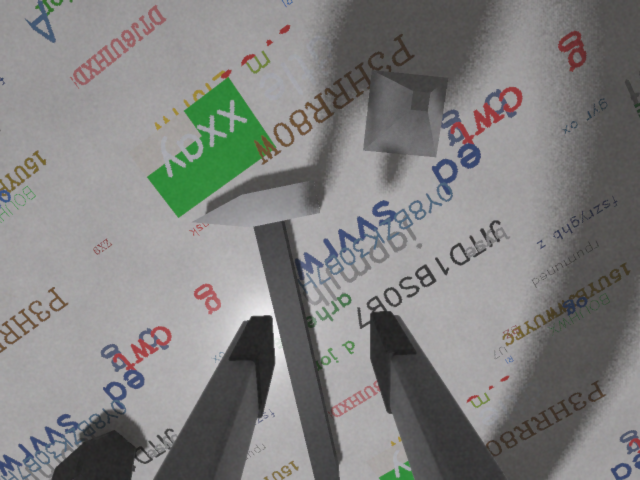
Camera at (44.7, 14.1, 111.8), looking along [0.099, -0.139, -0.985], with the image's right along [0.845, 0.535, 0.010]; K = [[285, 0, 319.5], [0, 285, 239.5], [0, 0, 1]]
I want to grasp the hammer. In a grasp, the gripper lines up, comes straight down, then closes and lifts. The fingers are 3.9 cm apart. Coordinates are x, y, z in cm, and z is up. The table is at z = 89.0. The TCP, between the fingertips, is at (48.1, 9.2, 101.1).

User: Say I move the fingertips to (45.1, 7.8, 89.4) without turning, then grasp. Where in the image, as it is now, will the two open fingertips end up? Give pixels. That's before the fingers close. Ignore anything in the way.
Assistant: (255, 260) and (303, 258)

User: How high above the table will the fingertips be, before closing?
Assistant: 0.4 cm

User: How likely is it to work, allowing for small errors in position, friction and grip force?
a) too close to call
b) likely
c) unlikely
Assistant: b

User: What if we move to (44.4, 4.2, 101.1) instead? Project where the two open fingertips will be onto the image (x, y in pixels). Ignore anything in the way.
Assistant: (137, 391) and (230, 387)

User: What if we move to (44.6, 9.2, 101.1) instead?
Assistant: (197, 296) and (296, 292)

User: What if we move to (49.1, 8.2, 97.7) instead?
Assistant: (290, 331) and (363, 329)

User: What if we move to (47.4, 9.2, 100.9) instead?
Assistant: (260, 330) and (355, 326)
